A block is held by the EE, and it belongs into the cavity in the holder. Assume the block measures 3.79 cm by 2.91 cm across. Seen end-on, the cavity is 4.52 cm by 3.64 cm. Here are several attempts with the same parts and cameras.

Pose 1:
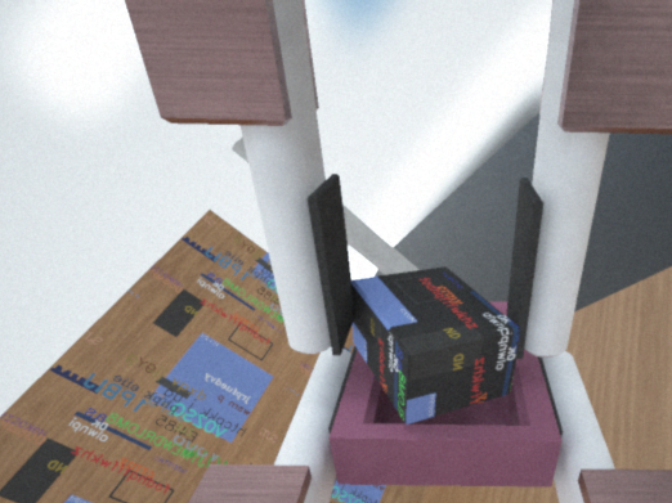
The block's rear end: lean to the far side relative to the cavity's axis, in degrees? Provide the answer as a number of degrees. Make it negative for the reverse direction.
-1
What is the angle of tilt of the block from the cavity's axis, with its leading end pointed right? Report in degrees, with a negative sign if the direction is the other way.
-4
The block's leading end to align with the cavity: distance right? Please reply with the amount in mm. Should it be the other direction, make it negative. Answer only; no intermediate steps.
5.8
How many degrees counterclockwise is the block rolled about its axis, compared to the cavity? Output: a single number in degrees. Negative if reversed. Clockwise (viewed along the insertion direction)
28
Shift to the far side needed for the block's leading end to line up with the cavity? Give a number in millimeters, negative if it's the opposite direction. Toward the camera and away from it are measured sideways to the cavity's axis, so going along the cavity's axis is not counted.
3.9
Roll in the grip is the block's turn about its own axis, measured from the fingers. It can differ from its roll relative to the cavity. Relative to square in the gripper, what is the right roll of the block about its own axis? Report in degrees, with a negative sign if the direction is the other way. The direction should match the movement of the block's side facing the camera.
28
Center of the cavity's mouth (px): (447, 366)

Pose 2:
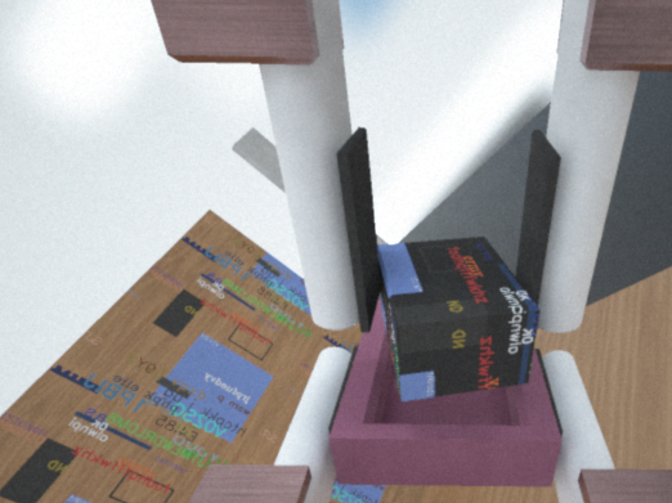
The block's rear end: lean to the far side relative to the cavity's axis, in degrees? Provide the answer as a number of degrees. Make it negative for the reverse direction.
-3
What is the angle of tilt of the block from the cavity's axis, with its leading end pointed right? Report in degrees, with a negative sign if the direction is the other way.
0
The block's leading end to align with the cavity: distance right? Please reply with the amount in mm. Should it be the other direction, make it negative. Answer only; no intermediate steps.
0.1
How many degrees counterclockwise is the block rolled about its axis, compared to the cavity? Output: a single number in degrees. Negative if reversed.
13
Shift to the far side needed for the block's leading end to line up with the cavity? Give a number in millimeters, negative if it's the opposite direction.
8.1
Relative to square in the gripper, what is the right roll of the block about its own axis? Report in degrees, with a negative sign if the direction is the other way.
13
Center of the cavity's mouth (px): (447, 366)

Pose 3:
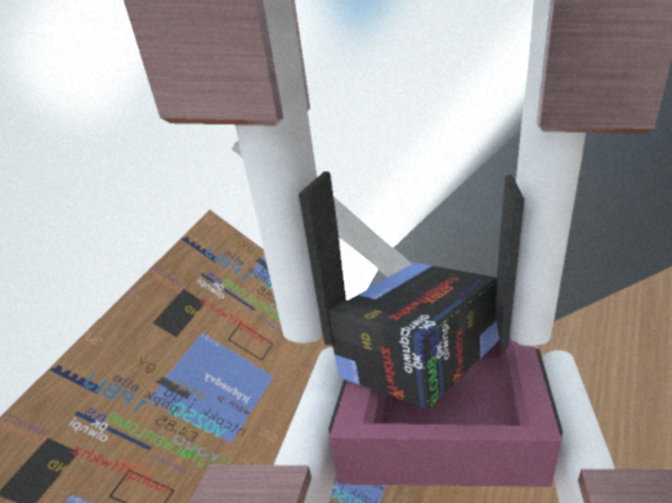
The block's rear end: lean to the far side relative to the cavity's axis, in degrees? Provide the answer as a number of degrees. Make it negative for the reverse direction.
2
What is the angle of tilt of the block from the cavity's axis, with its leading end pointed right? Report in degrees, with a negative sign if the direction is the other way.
4
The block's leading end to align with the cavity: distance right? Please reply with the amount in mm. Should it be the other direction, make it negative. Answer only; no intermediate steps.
6.9
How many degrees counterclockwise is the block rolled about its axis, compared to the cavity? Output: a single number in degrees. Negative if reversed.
-31
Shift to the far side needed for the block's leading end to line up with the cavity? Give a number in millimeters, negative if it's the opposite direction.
-1.7
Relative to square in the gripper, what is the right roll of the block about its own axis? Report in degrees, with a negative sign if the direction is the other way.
-31
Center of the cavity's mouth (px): (447, 366)

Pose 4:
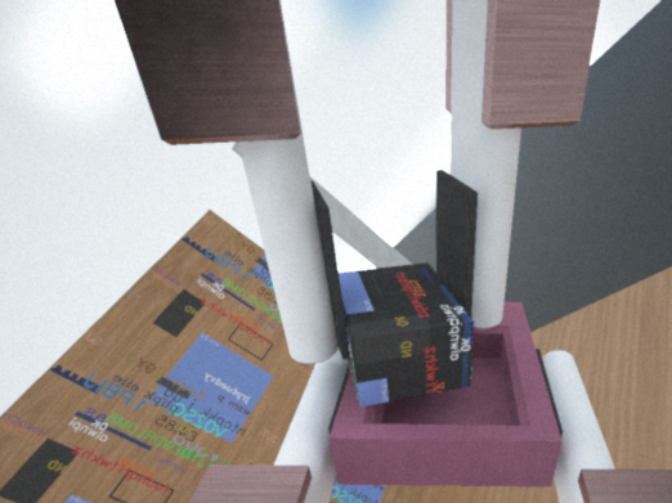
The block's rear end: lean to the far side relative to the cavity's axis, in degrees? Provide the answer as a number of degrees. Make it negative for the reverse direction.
0
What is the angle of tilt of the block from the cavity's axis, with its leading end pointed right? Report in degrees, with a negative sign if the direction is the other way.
0
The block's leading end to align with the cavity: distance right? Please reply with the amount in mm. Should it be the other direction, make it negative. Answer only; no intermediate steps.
13.6
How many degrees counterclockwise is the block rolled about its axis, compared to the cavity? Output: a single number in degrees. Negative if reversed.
19
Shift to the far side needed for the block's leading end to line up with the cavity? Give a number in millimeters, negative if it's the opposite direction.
-3.2
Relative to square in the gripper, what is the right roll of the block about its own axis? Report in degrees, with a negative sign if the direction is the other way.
-3
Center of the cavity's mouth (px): (447, 366)
